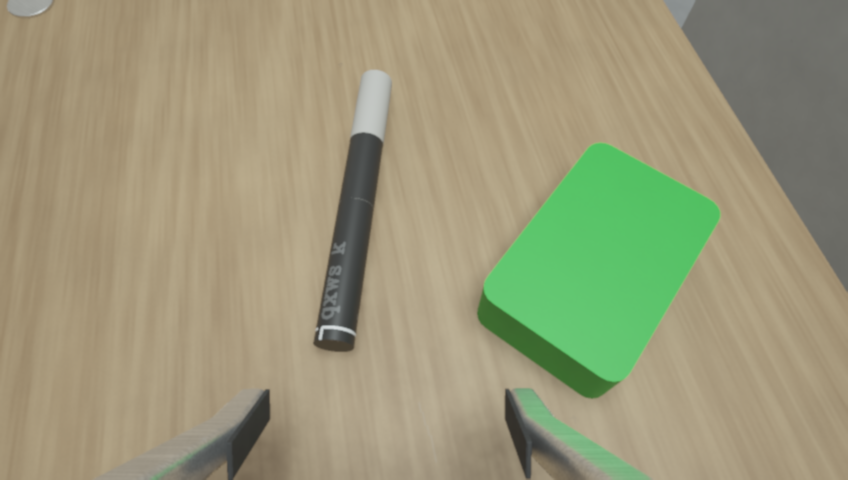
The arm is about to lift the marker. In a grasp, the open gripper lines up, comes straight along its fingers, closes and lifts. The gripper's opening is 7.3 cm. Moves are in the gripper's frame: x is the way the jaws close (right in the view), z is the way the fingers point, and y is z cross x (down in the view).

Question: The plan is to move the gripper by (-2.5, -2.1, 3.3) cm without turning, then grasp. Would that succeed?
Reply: No.

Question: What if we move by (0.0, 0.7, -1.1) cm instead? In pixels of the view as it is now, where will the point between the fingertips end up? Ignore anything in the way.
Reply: (385, 443)
